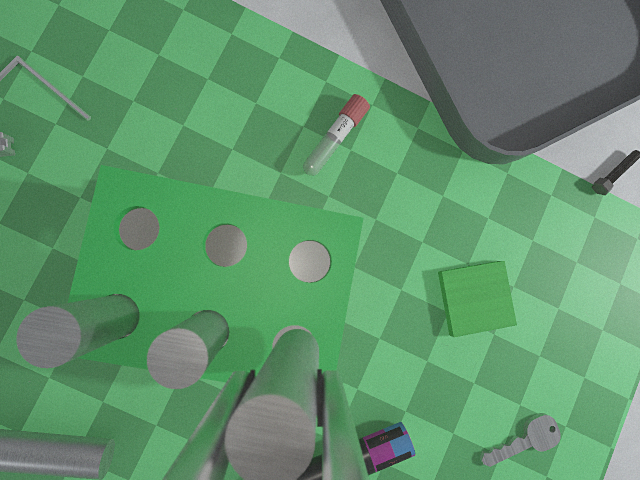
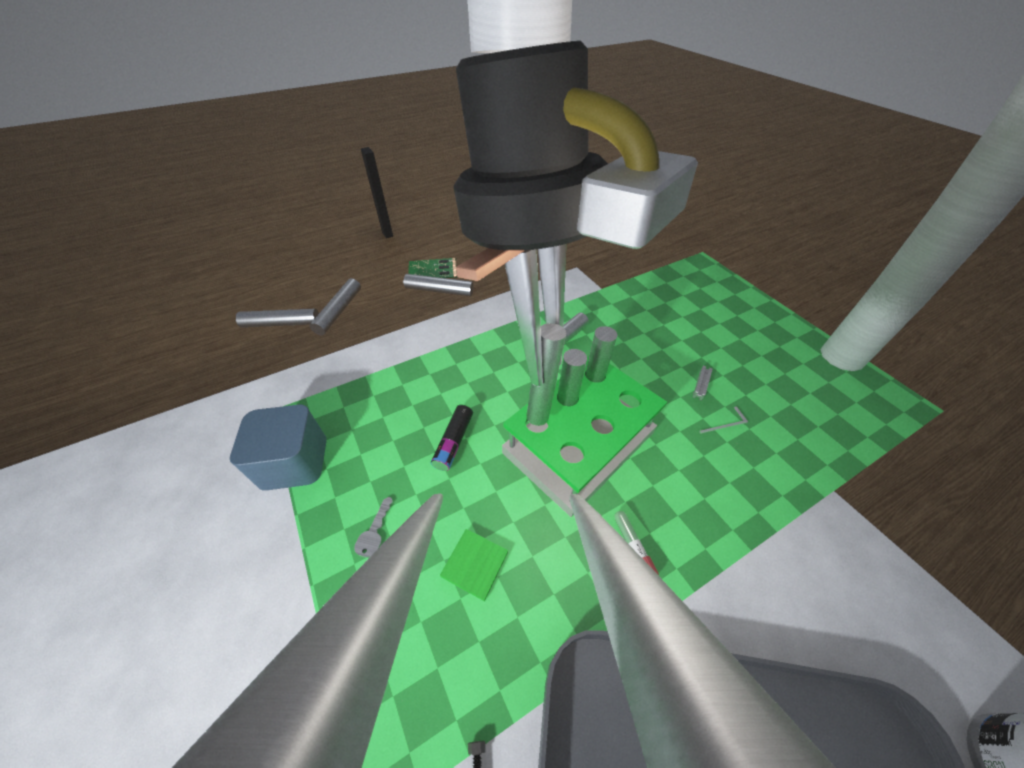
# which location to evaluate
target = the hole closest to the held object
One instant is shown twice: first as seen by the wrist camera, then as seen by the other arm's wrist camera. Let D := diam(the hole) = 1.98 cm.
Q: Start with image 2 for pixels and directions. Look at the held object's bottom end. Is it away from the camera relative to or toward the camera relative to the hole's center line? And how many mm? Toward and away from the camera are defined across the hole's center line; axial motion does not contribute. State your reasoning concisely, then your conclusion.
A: Tip at (537, 416), hole at (537, 422)
Gap along the axis ≈ 9.9 mm
Pushed straight in, it lands at (536, 423)
Its miss has a component of 0.9 px toward the camera
Scale that way ≈ 0.97 px/mm
Offset = 0.9 / 0.97 = 0.9 mm
Final answer: toward, 0.9 mm
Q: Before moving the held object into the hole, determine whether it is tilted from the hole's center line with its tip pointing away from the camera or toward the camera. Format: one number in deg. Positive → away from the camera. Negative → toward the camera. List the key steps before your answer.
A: Tip at (537, 416)
50 mm back along its center line: (545, 373)
If it were straight, that would be at (541, 377)
The difference has a component of 4.8 px away from the camera
At about 1.02 px/mm, that's 4.8 / 1.02 = 4.7 mm
Its rear end leans asin(4.7 / 50) = 5° that way, so its tip points toward the camera
Final answer: -5
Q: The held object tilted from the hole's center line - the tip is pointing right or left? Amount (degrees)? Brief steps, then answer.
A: Tip at (537, 416)
50 mm back along its center line: (545, 373)
If it were straight, that would be at (541, 377)
The difference has a component of 3.4 px right
At about 1.35 px/mm, that's 3.4 / 1.35 = 2.5 mm
Its rear end leans asin(2.5 / 50) = 3° that way, so its tip points left
Final answer: left, 3 deg
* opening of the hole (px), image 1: (294, 347)
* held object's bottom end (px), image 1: (297, 351)
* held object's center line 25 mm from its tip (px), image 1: (292, 365)
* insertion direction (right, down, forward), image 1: [-0.09, 0.07, 0.99]
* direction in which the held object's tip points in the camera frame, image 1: [0.01, 0.07, 1.00]
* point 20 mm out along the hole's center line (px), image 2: (538, 408)
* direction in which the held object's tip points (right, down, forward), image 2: [-0.07, 0.70, 0.71]
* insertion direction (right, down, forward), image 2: [-0.01, 0.64, 0.77]
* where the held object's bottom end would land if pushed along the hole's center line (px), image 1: (296, 346)
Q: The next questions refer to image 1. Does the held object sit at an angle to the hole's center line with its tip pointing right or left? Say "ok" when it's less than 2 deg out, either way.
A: right
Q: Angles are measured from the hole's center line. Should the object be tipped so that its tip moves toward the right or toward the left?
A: Its tip should move toward the left.
